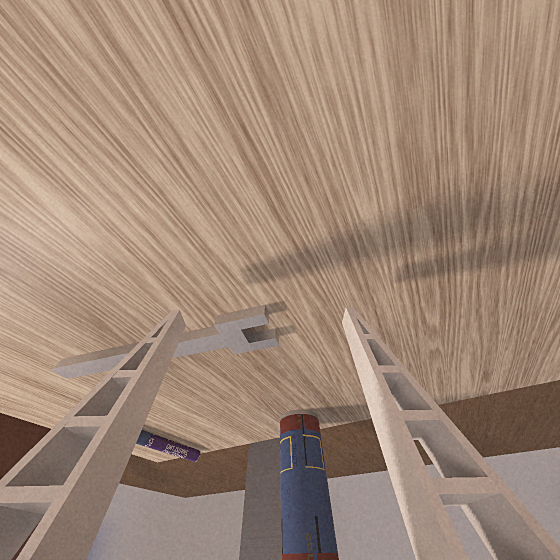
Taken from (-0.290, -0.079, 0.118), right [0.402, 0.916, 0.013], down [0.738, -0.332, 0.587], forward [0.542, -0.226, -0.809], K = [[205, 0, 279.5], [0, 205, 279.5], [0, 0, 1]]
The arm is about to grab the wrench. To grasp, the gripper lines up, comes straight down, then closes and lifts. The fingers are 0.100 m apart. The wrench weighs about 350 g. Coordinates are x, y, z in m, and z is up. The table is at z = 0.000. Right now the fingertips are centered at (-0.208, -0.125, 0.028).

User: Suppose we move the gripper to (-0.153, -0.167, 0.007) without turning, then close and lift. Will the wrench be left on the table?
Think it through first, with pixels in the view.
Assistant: Open fingertips: (193, 353) and (305, 351)
Their height above the table: 0.007 m
Way in: a finger hits the wrench at (191, 354).
Answer: Yes.

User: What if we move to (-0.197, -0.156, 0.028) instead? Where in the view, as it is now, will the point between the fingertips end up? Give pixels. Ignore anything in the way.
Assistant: (229, 340)

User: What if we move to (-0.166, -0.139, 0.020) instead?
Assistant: (271, 348)

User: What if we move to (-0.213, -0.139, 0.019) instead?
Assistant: (242, 308)

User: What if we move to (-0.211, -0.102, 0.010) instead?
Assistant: (294, 283)
